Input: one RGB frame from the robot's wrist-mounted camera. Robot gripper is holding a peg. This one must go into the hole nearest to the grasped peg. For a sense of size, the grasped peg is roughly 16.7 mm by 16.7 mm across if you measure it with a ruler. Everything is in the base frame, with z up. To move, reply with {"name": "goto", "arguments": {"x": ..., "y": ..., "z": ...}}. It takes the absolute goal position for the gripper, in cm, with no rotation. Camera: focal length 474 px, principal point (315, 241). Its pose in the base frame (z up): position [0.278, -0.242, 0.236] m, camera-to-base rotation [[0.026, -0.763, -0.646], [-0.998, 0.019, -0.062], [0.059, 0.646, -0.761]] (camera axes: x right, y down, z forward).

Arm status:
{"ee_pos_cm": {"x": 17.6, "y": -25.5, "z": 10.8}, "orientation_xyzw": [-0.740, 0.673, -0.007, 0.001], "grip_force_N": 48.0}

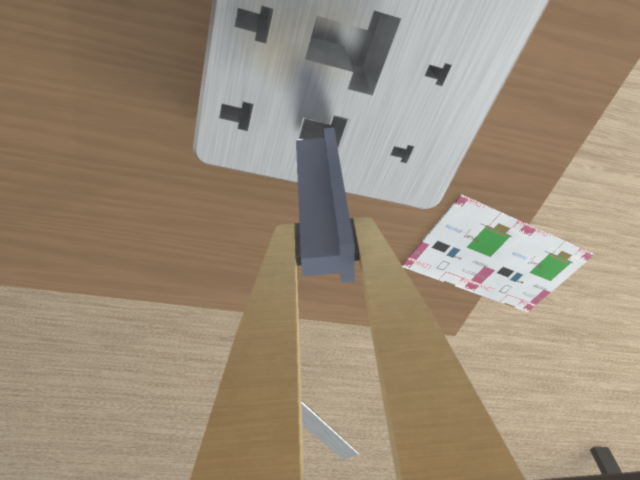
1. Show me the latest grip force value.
48.0 N
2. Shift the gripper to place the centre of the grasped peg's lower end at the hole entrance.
{"name": "goto", "arguments": {"x": 17.6, "y": -25.8, "z": 9.6}}
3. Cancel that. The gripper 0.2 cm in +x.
{"name": "goto", "arguments": {"x": 17.8, "y": -25.5, "z": 10.8}}
